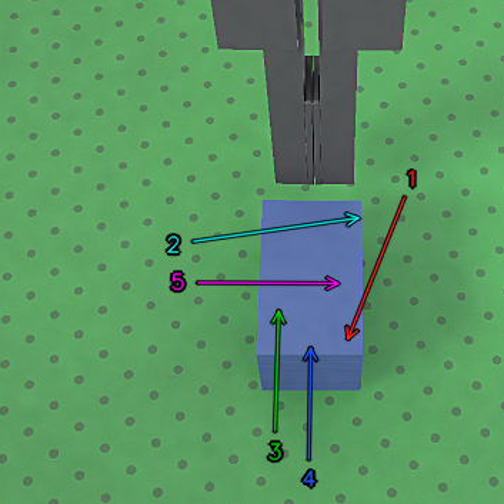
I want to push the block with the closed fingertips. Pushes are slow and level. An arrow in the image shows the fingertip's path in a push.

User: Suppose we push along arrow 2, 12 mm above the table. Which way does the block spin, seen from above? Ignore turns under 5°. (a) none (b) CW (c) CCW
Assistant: b
